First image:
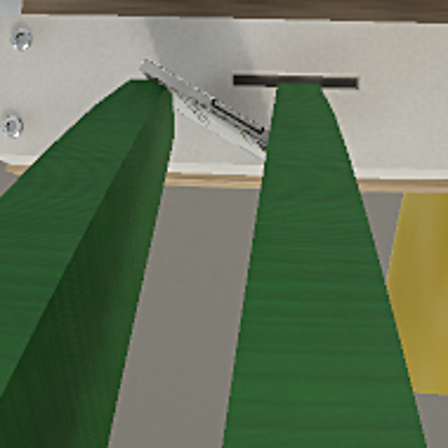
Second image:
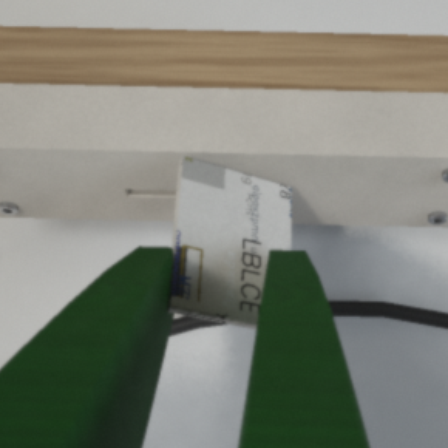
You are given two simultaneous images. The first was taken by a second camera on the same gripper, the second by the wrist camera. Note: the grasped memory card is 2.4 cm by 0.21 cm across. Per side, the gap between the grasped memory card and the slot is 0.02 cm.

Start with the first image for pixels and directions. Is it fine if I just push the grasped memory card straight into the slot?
No. Turn the grasped memory card 29° anticlockwise, as seen from its tail end. Move the grasped memory card 12.4 mm to the right and 10.9 mm toward the top of the picture. Then slide it straight in.
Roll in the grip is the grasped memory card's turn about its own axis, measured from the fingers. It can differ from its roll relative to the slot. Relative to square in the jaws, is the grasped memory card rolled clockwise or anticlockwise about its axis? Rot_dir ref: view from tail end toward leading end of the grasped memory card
Clockwise
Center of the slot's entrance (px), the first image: [294, 80]
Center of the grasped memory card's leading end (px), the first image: [228, 134]
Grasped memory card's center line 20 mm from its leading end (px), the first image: [215, 115]
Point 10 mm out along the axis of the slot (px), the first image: [293, 68]
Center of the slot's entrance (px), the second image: [184, 194]
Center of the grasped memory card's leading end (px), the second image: [236, 173]
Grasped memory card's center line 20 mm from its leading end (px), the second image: [232, 263]
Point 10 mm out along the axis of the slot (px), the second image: [179, 235]
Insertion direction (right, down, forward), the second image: [0.02, -0.89, 0.46]
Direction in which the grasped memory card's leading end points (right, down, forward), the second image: [0.00, -0.88, 0.47]
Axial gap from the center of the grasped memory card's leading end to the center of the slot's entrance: 1.4 mm
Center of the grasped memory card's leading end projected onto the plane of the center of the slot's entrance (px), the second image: [237, 168]
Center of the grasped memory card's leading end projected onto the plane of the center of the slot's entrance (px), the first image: [229, 136]
